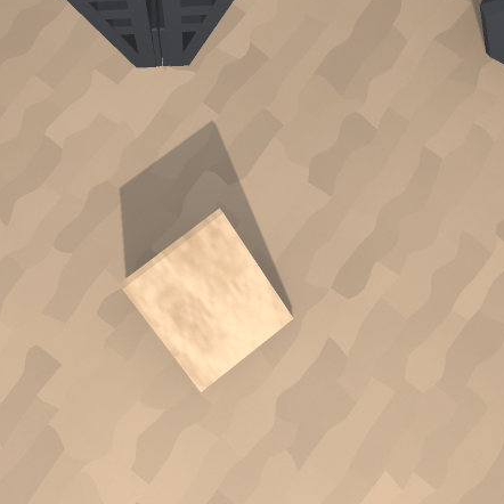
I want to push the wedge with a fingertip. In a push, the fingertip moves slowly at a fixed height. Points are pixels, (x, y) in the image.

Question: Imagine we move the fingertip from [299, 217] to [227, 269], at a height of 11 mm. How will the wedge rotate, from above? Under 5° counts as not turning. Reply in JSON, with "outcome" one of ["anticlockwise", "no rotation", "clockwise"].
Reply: {"outcome": "no rotation"}
